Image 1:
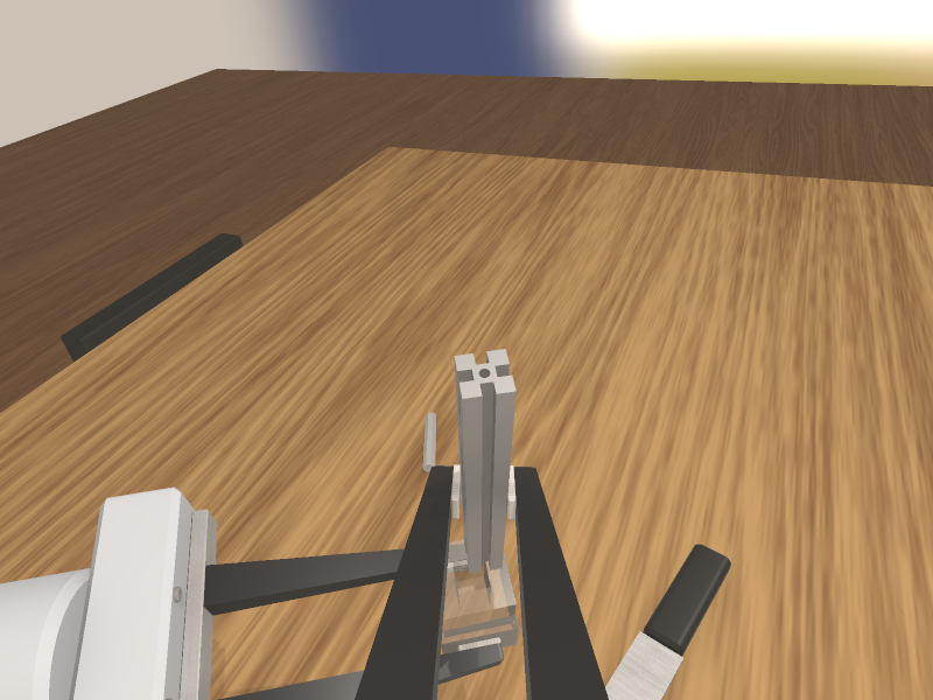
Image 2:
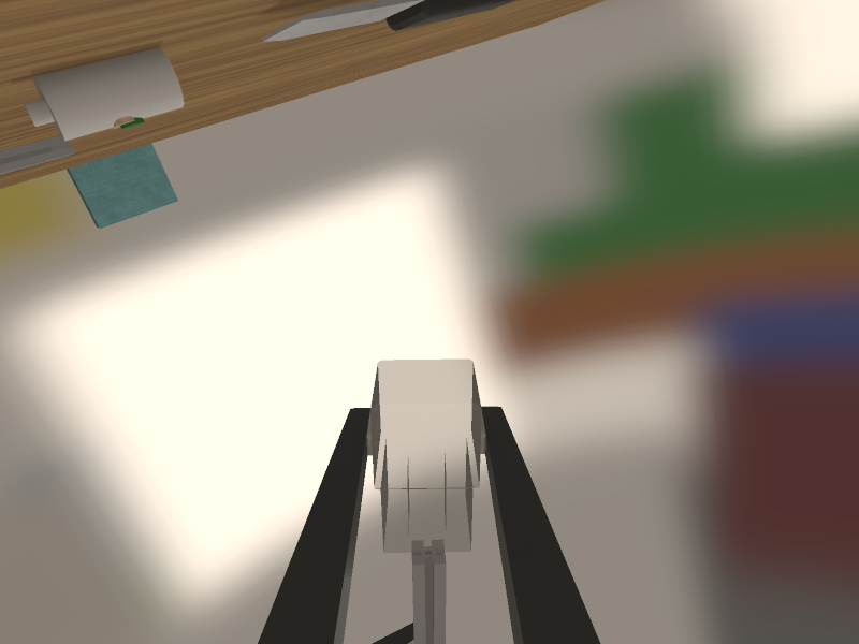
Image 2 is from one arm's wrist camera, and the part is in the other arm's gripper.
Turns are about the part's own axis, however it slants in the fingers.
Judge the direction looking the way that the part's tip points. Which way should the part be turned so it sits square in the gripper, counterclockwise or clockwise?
clockwise
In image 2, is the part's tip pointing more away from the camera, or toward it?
toward
